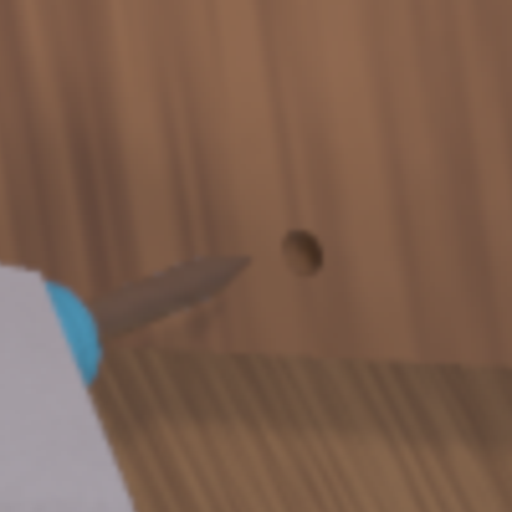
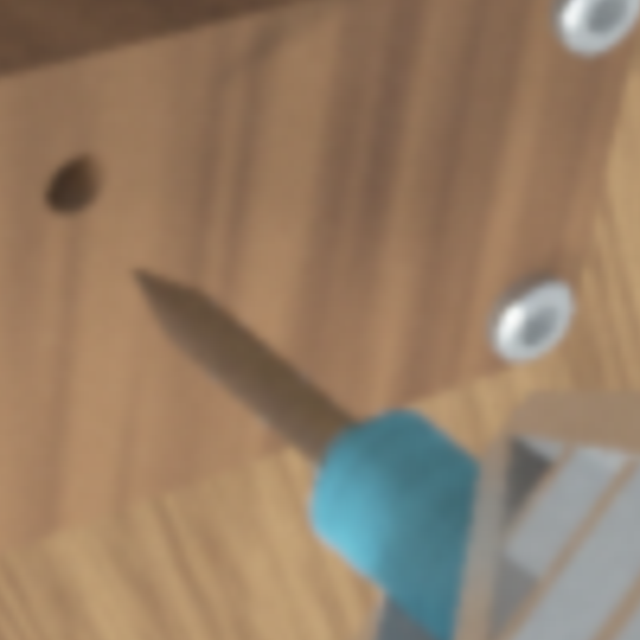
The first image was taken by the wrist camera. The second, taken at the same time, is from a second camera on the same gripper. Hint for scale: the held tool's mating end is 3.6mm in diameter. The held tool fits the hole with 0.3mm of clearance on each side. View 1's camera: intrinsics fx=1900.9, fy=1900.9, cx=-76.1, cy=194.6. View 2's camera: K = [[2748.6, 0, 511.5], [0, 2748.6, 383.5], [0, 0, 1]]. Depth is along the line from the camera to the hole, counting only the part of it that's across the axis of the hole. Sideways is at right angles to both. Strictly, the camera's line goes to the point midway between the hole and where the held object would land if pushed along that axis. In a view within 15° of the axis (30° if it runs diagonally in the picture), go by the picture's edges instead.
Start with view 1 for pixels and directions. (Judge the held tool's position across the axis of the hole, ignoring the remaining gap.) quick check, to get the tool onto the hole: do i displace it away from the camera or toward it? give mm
away from the camera, 0.8 mm

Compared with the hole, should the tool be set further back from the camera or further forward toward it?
Further back

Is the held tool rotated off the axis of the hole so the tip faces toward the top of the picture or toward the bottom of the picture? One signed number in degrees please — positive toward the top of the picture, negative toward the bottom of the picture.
+1

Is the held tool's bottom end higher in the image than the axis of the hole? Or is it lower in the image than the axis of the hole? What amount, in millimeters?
1.1 mm higher

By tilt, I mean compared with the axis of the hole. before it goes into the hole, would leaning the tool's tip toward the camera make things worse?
yes

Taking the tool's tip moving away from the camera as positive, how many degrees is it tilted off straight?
-3°
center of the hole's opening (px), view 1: (302, 253)
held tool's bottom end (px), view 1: (249, 258)
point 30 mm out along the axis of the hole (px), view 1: (61, 345)
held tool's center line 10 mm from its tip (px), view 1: (167, 292)
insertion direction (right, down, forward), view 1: [0.73, -0.21, 0.65]
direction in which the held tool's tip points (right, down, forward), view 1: [0.75, -0.25, 0.61]
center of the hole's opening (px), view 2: (76, 185)
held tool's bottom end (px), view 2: (135, 271)
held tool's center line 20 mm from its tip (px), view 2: (347, 453)
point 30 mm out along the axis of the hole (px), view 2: (369, 475)
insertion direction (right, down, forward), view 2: [-0.62, -0.56, 0.55]
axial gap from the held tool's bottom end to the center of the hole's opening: 7.5 mm
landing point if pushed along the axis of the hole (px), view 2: (68, 204)
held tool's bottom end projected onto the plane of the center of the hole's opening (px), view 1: (304, 238)

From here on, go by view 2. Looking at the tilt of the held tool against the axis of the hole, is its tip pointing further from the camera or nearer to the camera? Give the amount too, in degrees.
0°
